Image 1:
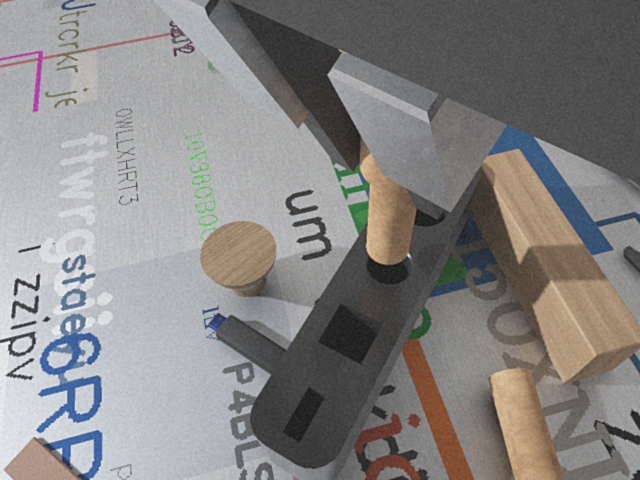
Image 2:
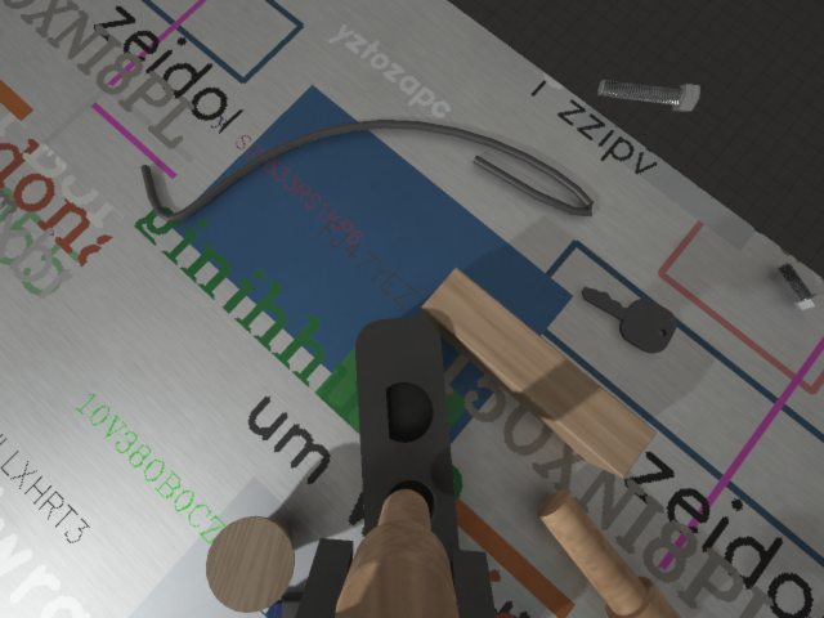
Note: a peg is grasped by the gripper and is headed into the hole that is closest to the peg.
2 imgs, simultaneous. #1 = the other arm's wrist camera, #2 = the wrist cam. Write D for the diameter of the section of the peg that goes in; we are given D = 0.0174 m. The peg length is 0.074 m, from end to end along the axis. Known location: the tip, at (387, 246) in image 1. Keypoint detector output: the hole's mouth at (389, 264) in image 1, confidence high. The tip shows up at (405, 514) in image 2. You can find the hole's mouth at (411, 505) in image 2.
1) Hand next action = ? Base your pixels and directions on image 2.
Move the peg 1.9 mm right. Then guide it straight in.

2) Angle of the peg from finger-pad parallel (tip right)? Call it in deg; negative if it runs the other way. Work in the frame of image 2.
0
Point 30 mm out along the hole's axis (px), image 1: (395, 223)
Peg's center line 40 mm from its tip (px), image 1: (395, 183)
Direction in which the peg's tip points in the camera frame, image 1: [0.05, 0.56, 0.82]
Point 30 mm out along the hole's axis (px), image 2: (410, 530)
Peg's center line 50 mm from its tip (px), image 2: (400, 572)
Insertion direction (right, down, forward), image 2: [0.01, 0.17, 0.99]
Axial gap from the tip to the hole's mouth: 12.3 mm
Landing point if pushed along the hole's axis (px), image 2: (406, 505)
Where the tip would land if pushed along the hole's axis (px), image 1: (385, 262)
